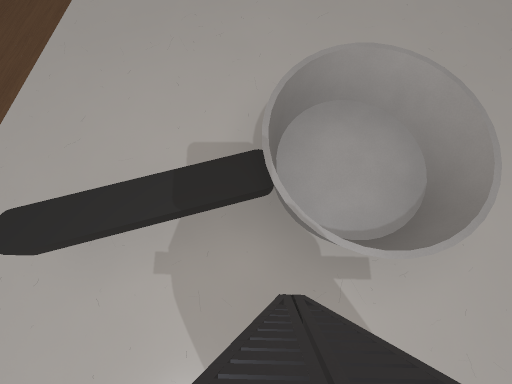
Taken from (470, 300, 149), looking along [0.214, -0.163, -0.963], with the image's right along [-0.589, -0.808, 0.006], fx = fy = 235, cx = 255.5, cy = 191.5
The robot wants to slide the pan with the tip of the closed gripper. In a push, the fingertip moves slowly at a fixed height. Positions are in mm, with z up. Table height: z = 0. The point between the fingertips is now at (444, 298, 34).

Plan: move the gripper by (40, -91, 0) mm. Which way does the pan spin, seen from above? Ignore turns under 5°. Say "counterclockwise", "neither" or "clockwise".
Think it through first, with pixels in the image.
The push goes from (291, 305) to (377, 133).
In the image, it goes mostly up.
The center of mass is at (339, 161). Projected to the push's height, it's at (351, 147).
The push's line passes right of the center of mass.
Pushing up, right of the center of mass, turns it counterclockwise.
Answer: counterclockwise
